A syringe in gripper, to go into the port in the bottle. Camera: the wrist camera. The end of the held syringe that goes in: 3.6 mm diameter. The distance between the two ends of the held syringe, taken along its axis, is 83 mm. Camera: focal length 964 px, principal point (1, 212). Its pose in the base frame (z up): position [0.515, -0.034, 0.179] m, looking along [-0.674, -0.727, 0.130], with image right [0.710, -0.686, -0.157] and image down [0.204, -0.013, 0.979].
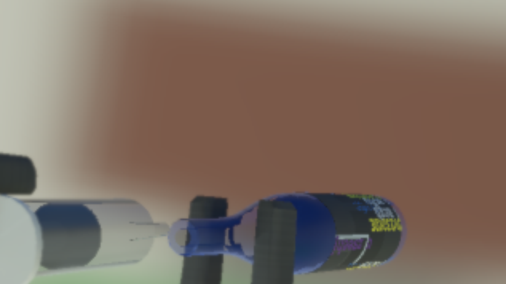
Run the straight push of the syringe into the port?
No. Tilt the syringe's rear end 8° away from the camera, pivoting on its tip. Move the syringe 2 mm down in the image and 1 mm away from the camera. Then guide it straight in.
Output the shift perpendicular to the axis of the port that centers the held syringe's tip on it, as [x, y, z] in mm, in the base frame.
[-0.7, 0.0, 2.0]
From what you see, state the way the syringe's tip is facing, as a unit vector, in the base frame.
[-0.14, -0.99, 0.00]
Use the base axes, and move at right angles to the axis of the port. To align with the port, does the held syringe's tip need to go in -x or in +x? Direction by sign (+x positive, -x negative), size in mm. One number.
-1
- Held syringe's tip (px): (163, 229)
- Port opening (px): (182, 237)
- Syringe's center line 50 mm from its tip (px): (29, 237)
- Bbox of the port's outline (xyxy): [174, 228, 190, 246]
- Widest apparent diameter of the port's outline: 19 px
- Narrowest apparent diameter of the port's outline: 16 px
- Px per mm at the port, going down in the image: 4.7
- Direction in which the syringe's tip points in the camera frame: [0.58, -0.01, 0.81]
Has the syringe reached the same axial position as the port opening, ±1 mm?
No
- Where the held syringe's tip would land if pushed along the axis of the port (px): (186, 228)
